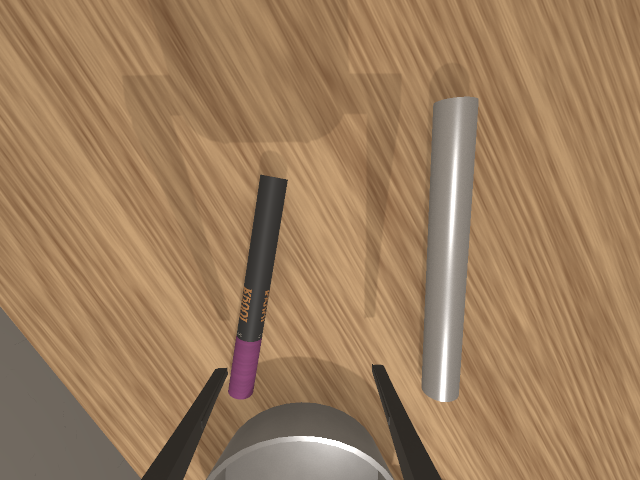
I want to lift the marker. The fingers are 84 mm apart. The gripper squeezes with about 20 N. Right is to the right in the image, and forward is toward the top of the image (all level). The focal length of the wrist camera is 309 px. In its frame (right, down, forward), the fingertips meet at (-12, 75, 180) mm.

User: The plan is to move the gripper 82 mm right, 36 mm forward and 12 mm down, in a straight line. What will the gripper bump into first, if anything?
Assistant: The solid steel rod

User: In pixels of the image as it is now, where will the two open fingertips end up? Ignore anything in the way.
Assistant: (367, 302) and (505, 300)

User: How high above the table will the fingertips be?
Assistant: 15 mm

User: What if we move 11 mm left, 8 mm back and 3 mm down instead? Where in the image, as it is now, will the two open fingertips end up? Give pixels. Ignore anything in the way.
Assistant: (211, 380) and (352, 377)
